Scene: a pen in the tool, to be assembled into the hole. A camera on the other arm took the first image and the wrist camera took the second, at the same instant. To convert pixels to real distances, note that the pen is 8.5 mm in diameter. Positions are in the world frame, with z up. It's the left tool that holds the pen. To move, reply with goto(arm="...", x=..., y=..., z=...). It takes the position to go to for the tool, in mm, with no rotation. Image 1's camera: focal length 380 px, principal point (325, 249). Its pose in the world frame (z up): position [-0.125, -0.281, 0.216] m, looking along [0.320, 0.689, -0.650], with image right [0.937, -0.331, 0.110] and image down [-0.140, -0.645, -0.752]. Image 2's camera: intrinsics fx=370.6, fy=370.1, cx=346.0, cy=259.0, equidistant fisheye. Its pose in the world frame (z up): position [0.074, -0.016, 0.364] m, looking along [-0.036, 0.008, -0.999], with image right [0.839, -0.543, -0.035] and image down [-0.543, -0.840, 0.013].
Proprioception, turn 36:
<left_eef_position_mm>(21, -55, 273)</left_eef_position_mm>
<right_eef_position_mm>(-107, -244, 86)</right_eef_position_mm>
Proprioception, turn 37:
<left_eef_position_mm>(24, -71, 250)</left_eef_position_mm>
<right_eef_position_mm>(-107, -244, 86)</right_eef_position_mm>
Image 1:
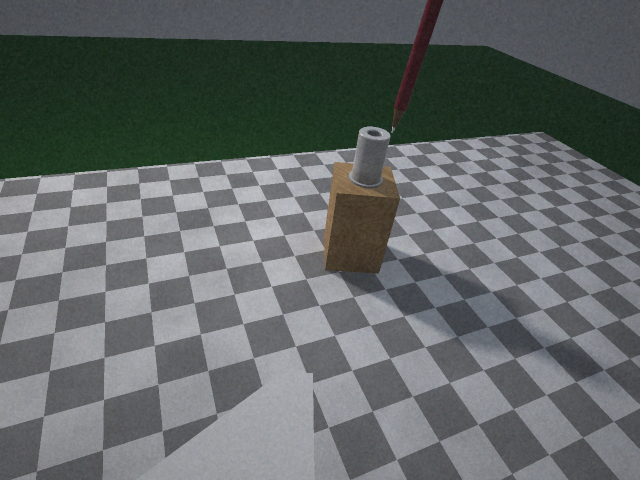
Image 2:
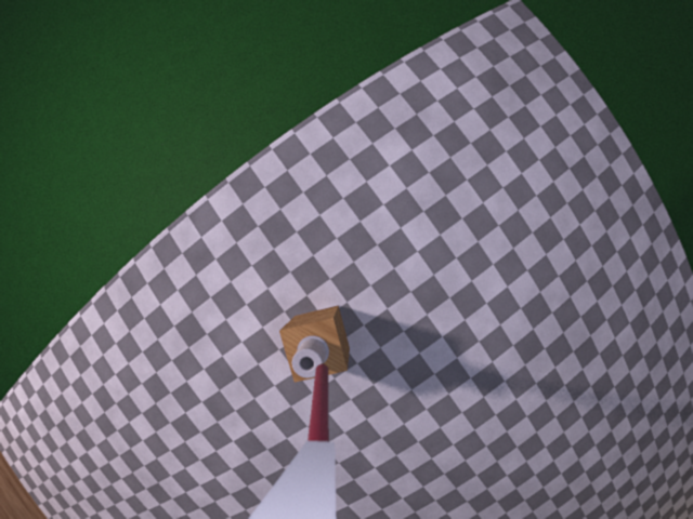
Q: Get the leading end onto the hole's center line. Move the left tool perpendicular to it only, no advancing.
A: goto(arm="left", x=14, y=-66, z=250)
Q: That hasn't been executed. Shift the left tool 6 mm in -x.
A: goto(arm="left", x=18, y=-71, z=250)
